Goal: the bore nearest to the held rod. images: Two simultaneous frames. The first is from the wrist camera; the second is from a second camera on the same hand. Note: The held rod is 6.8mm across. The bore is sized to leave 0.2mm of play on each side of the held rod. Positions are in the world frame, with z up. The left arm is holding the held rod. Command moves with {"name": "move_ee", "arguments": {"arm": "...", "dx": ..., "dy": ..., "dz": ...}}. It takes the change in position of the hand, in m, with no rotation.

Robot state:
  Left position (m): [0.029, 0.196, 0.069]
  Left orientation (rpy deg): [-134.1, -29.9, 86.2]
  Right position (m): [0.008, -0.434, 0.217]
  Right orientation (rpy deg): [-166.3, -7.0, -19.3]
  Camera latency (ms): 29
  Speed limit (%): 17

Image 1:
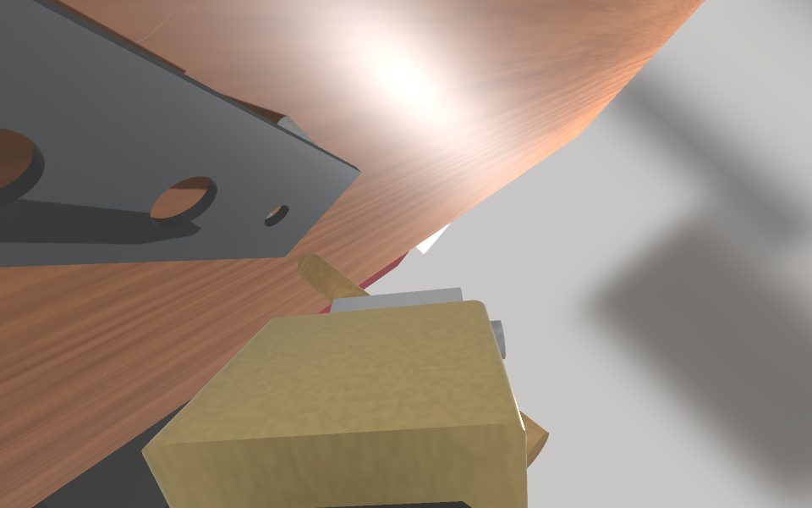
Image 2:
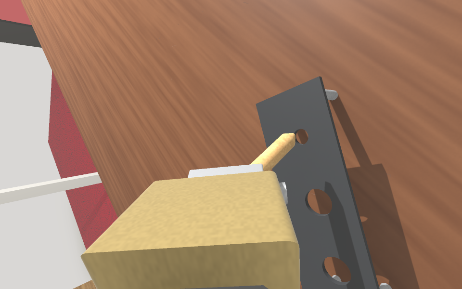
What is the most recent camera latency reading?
29 ms
